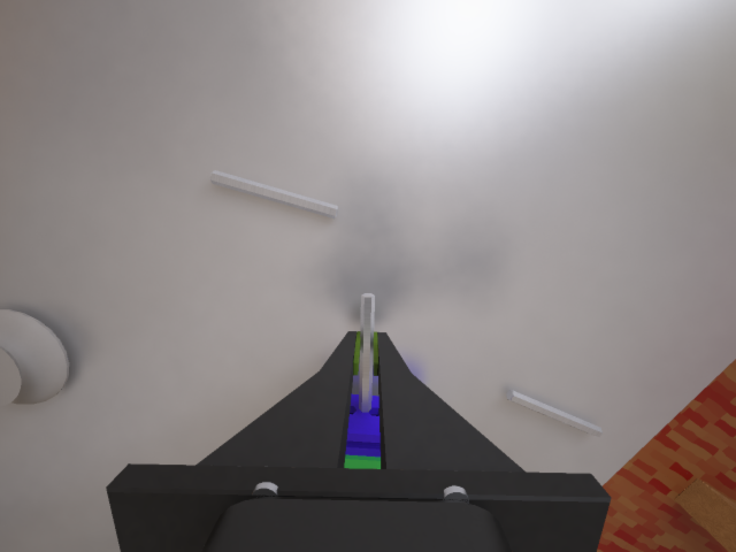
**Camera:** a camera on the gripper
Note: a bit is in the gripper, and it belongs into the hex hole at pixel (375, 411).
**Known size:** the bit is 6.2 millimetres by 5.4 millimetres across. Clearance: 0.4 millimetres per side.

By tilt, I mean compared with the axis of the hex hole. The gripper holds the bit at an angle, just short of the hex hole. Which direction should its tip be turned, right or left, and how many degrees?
Left, 3 degrees
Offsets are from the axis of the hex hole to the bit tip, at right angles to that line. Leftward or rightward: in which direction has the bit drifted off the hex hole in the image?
Leftward
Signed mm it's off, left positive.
5.0 mm
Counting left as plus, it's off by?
5.0 mm
